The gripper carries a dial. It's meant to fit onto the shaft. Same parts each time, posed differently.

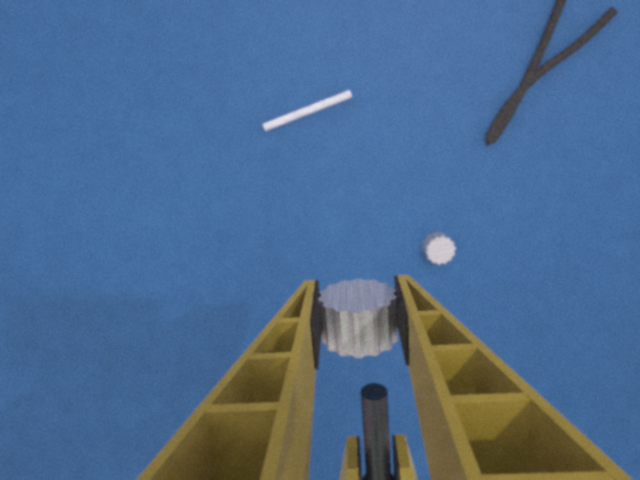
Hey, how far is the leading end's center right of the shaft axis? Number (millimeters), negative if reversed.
-3.3

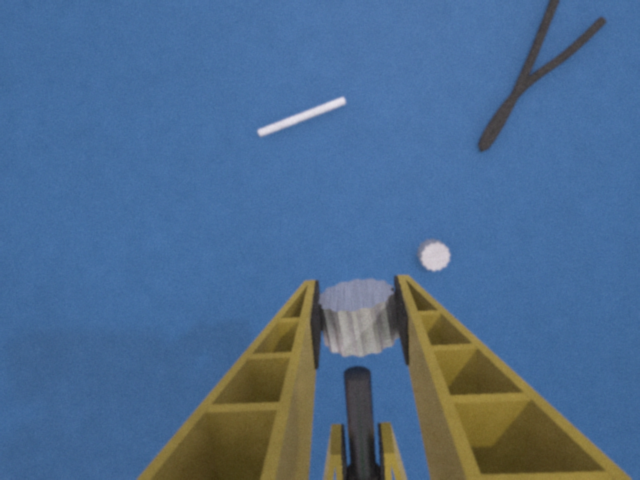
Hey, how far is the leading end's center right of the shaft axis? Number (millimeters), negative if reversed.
+2.2

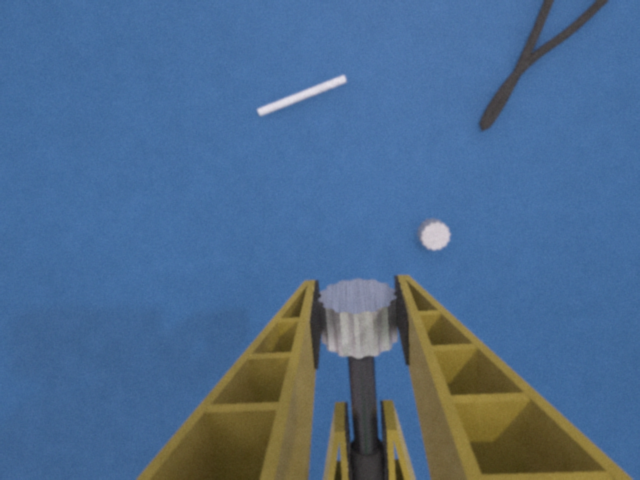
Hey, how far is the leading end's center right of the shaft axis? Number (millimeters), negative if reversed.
0.0

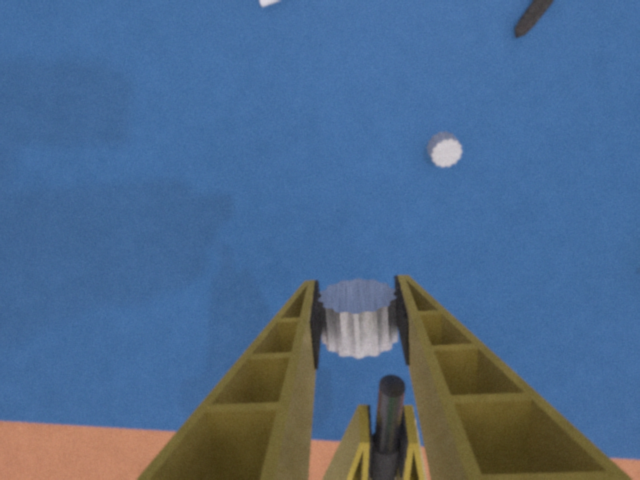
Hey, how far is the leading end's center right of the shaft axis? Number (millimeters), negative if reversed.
-10.7

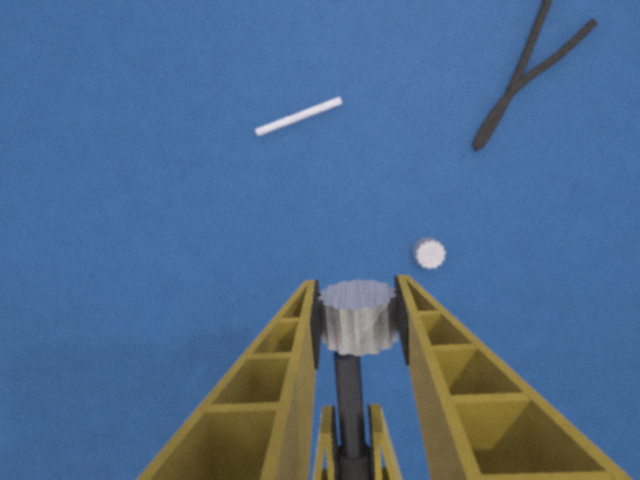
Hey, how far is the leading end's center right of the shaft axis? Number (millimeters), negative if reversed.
+4.2

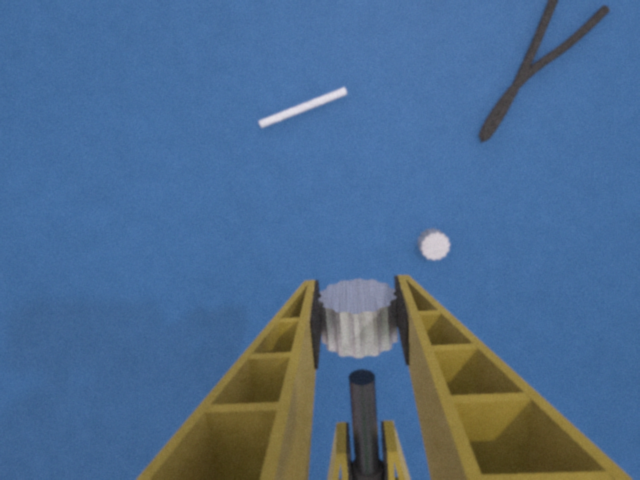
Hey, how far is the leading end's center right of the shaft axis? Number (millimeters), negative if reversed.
+0.1

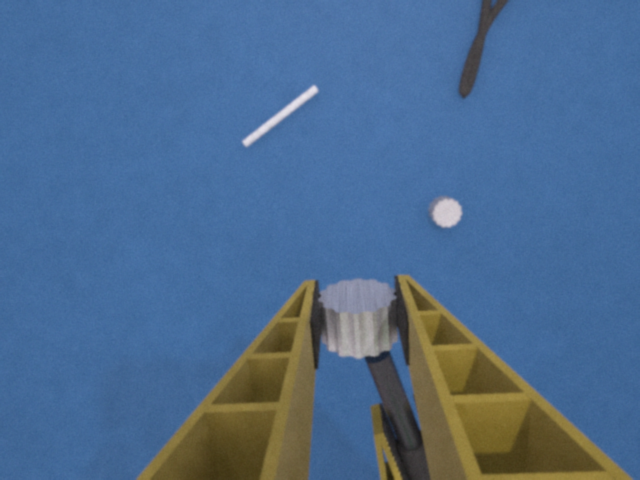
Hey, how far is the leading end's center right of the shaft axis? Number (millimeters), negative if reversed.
-2.9

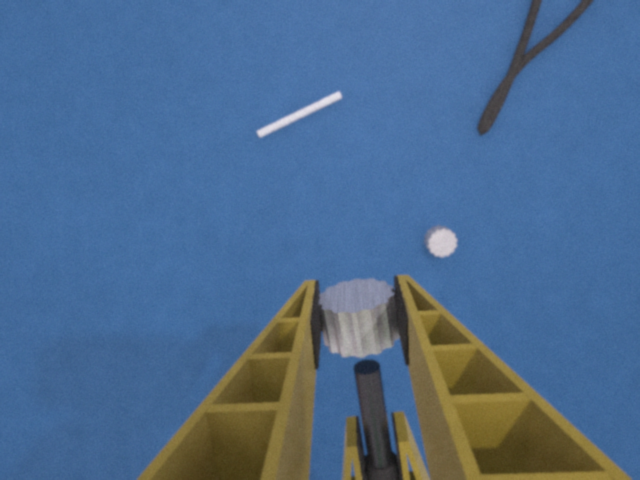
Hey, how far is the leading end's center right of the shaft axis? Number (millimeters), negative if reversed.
-0.1
